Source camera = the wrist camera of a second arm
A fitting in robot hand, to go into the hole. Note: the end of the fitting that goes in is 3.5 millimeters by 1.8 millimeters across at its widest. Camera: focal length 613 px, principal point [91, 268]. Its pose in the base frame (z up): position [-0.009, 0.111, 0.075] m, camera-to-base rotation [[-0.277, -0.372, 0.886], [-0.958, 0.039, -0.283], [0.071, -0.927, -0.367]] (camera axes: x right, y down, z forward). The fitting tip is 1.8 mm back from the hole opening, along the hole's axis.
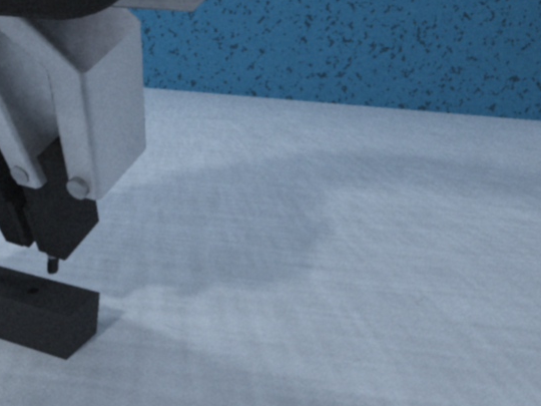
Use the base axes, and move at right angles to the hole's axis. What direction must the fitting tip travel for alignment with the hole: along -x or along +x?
-x
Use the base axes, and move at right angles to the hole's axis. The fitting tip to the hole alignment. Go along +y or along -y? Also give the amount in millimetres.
6.6 mm +y
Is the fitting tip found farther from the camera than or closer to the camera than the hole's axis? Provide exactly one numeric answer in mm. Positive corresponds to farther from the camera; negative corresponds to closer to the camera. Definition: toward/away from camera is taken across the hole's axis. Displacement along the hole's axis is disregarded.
8.0
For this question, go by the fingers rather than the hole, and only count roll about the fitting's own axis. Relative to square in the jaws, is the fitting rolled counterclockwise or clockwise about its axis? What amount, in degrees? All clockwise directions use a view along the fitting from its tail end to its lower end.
Unclear from this view: somewhere between 32.0 degrees clockwise and 3.0 degrees counterclockwise. I'd look again from closer, or from another side.
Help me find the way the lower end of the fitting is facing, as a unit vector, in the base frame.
[-0.02, 0.00, -1.00]
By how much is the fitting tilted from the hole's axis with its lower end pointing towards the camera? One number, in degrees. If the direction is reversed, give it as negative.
1.1
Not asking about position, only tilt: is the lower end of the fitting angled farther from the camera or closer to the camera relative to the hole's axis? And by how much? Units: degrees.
1.1 degrees closer
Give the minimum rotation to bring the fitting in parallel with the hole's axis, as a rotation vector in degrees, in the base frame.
[0, -1, 0]
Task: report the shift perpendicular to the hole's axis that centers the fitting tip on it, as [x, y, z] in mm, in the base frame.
[-6.7, 6.6, 0.0]
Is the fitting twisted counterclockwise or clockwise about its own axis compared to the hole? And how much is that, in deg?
Unclear from this view: probably between 33.0 degrees clockwise and 3.0 degrees counterclockwise. I'd look again from closer, or from another side.
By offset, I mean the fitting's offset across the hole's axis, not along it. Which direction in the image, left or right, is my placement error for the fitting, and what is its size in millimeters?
Right, 4.9 mm
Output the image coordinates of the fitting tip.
[52, 272]
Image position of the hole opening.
[32, 290]
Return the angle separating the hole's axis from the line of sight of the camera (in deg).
66.1
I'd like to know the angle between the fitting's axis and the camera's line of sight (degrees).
68.9
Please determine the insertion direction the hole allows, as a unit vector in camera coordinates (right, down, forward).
[-0.07, 0.93, 0.37]
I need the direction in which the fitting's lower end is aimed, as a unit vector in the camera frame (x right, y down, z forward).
[-0.06, 0.93, 0.35]
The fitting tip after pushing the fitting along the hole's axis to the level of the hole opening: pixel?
[52, 279]
